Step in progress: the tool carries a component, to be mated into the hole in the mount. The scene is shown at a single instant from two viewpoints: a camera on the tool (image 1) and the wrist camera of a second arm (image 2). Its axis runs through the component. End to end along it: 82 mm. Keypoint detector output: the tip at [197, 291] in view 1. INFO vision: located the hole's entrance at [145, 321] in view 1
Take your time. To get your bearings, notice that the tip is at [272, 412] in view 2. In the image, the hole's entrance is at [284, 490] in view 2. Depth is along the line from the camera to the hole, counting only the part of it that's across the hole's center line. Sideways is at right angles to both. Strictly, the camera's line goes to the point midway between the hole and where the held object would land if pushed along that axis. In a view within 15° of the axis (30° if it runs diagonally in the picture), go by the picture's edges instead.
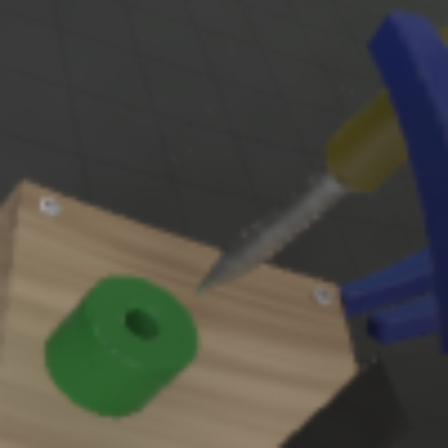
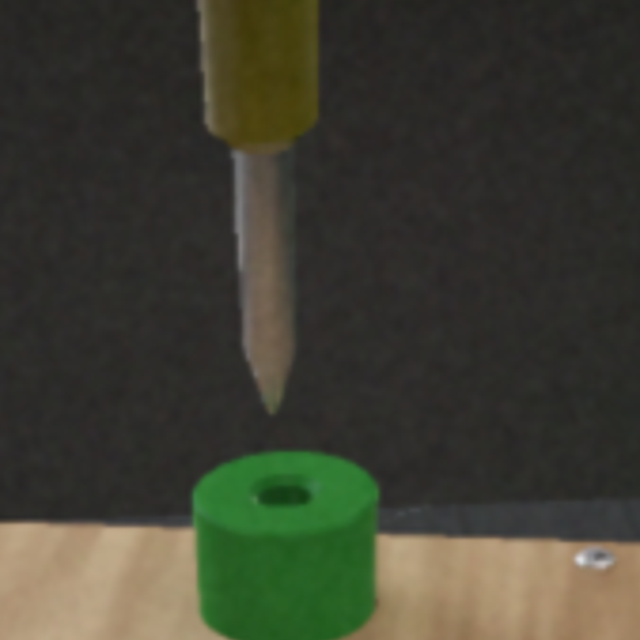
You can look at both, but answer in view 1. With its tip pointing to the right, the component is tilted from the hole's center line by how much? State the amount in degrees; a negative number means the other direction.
-9
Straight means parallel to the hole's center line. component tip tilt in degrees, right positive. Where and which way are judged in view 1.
-9
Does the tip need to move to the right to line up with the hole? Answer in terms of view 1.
No
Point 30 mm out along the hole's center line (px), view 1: [257, 197]
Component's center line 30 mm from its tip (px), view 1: [346, 168]
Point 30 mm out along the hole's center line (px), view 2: [279, 203]
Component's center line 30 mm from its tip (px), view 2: [262, 124]
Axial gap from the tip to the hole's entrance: 10.0 mm
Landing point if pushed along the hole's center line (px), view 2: [275, 501]
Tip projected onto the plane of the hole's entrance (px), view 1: [161, 329]
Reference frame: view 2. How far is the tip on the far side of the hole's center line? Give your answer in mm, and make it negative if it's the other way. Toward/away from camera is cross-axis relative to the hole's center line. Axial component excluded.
-2.7
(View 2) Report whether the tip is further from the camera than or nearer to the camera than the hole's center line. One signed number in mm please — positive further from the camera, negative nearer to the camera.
-2.7
